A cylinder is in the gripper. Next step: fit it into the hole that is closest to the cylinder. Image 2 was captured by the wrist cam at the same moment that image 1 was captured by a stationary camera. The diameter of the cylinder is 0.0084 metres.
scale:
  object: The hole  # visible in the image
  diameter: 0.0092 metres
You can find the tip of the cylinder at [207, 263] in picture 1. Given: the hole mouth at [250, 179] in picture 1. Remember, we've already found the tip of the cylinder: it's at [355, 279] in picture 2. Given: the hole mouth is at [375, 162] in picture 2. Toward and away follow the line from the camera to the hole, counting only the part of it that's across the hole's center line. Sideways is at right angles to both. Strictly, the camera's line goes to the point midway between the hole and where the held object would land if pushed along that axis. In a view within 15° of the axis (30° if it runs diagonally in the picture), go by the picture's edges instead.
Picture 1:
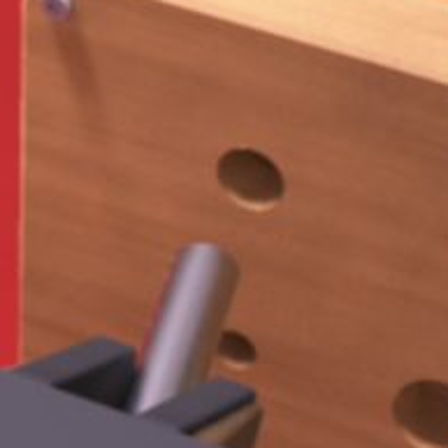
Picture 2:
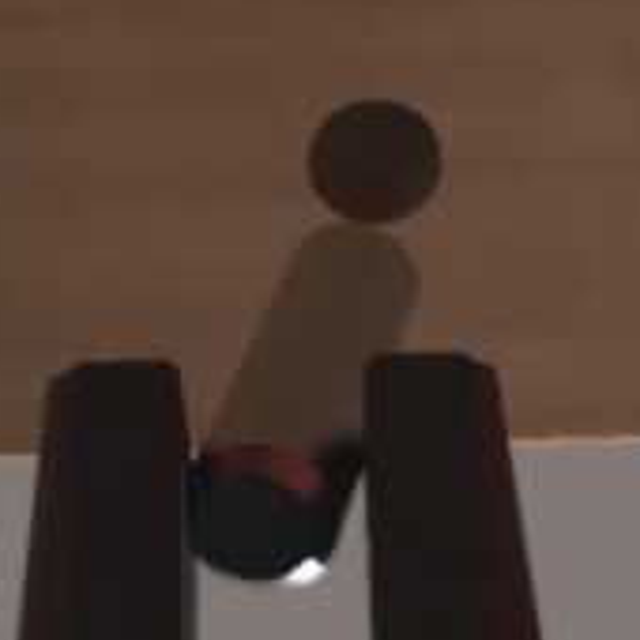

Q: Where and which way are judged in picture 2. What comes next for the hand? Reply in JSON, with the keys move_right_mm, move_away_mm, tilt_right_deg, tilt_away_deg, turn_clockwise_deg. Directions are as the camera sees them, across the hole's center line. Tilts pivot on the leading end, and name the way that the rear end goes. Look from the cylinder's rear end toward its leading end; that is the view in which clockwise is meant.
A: {"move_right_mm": 1.9, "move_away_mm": 0.2, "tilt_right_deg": 11, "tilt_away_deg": 5, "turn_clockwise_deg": 0}
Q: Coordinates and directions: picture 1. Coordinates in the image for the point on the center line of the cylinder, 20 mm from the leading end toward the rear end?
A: [167, 381]
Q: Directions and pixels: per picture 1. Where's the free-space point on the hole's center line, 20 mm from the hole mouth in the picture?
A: [183, 272]
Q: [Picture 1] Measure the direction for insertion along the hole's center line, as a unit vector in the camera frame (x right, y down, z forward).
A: [0.47, -0.62, 0.63]
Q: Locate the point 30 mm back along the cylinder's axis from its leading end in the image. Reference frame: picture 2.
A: [261, 511]
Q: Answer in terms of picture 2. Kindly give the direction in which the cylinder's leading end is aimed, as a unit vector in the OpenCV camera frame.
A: [0.12, -0.51, 0.85]
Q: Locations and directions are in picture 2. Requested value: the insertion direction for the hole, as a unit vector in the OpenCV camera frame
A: [-0.07, -0.58, 0.81]
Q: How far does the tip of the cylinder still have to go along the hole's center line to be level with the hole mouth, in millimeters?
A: 17.0 mm
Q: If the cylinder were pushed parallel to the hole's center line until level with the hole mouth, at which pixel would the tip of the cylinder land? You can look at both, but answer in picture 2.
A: [347, 162]
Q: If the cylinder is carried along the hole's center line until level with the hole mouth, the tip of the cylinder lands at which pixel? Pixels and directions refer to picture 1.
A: [264, 184]
